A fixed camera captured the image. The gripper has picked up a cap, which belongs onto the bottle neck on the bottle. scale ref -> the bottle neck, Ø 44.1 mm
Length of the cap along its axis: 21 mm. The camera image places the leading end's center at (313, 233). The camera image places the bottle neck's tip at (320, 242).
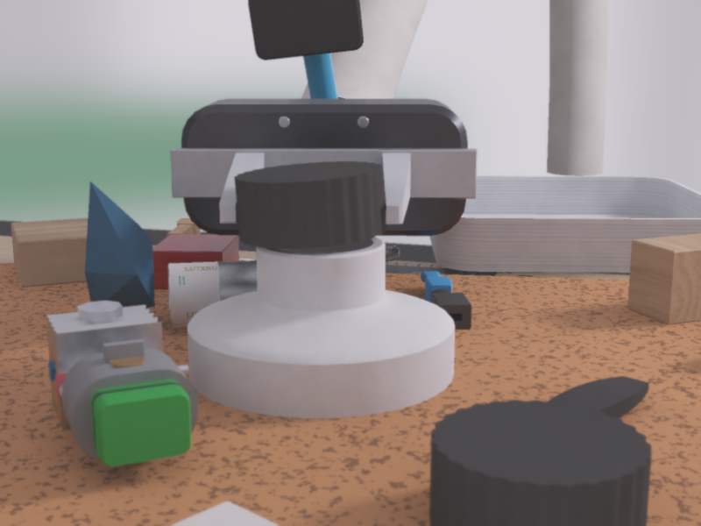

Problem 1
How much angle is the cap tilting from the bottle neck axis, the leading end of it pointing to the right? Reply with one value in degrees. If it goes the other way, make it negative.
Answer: 4
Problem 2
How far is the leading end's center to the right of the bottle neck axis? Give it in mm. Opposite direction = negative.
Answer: -2.5
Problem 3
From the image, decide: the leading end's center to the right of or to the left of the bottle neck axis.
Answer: Left
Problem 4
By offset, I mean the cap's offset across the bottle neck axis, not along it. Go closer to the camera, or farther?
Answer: Closer.
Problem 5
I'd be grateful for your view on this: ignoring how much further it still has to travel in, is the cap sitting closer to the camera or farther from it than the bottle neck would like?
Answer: farther
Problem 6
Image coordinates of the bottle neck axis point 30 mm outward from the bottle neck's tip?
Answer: (320, 154)
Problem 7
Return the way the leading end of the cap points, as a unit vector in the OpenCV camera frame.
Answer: [0.07, 0.97, 0.22]
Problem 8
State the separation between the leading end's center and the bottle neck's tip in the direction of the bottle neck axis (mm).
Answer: 2.5
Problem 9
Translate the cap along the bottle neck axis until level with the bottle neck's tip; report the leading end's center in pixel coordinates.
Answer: (313, 240)
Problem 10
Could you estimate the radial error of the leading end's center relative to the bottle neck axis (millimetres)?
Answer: 4.2
